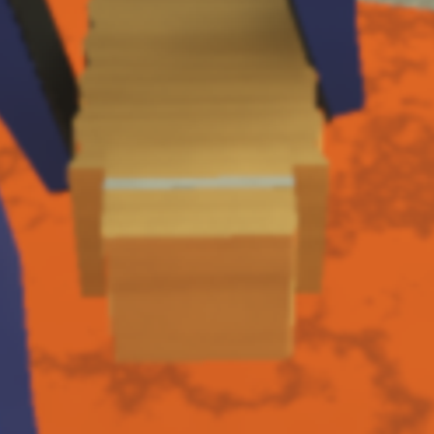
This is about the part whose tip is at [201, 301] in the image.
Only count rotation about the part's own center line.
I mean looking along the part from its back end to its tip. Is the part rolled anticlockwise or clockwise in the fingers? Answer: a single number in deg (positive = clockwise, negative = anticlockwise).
-18

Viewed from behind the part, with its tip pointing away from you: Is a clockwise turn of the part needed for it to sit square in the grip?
Yes
